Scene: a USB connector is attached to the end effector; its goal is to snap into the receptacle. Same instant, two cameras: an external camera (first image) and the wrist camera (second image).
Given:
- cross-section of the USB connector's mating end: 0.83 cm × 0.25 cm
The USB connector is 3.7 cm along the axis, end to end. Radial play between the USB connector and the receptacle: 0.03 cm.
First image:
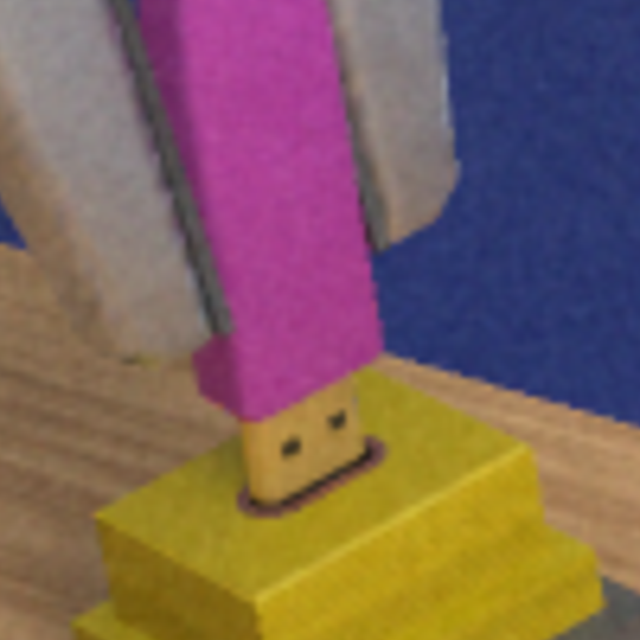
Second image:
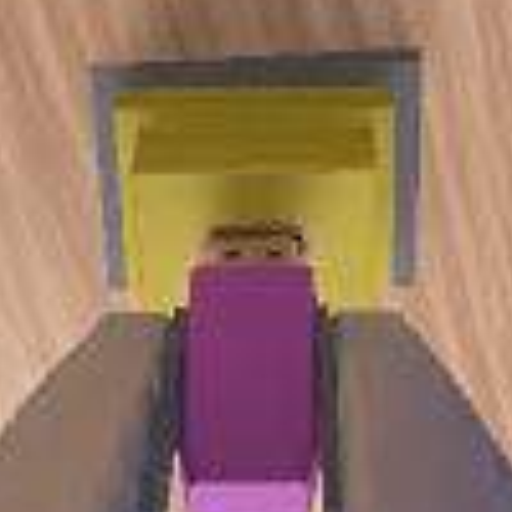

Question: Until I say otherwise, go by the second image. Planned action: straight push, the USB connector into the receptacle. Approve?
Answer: Yes. It's lined up and straight, so guide it straight in.
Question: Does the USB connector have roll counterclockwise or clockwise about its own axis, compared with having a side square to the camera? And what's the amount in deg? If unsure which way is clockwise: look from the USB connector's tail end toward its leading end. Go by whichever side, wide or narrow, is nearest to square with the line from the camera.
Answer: counterclockwise, 3°
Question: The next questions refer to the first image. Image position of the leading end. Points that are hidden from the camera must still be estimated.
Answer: (308, 474)
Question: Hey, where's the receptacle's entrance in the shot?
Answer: (312, 476)
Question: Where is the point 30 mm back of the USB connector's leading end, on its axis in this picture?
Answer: (233, 40)
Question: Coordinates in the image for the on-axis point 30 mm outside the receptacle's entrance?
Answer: (234, 43)
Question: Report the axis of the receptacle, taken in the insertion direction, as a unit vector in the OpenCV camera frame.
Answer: [0.17, 0.85, 0.49]
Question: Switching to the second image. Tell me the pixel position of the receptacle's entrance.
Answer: (256, 246)
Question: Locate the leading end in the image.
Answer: (254, 247)
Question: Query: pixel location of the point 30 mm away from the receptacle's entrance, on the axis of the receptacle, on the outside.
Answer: (249, 451)
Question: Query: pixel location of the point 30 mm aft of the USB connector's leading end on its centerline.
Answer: (249, 452)
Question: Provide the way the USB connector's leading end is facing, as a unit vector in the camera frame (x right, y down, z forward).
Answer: [-0.01, -0.54, 0.84]
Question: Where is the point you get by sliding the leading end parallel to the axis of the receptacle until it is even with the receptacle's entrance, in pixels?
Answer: (254, 246)
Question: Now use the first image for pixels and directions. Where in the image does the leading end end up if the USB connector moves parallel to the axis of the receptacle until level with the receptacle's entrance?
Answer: (309, 476)
